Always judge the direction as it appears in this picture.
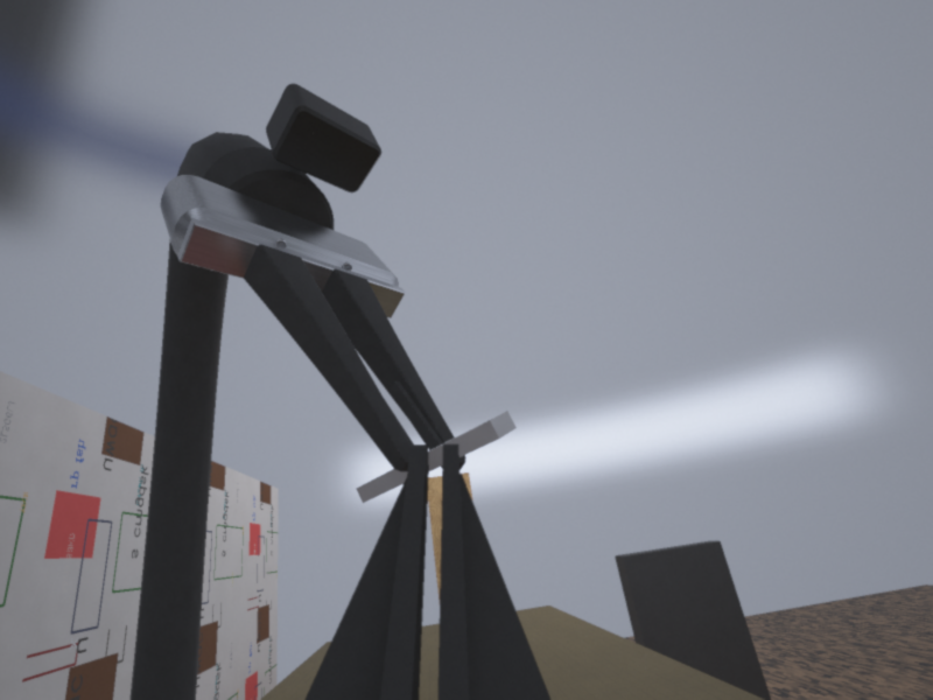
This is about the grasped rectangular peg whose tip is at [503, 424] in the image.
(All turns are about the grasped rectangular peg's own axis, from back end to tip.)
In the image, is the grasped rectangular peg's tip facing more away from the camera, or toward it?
toward

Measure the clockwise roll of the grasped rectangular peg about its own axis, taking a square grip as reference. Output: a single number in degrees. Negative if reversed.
-21
